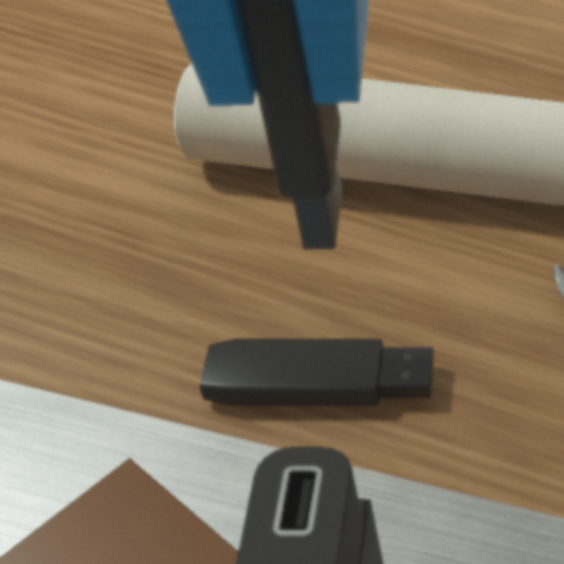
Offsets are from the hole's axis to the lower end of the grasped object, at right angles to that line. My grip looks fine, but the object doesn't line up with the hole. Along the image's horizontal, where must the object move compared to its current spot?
To the left of it.
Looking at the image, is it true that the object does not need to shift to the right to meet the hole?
Yes
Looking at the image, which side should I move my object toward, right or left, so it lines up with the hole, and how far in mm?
Left, 13.3 mm
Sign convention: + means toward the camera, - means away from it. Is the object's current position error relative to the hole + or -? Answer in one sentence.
The error is +.
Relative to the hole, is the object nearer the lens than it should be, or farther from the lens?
Nearer
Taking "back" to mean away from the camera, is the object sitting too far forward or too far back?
too far forward
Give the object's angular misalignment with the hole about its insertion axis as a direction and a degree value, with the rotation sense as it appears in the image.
anticlockwise 3 deg
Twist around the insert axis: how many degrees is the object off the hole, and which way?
3°, counterclockwise
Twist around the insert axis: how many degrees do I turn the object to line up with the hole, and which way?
3°, clockwise
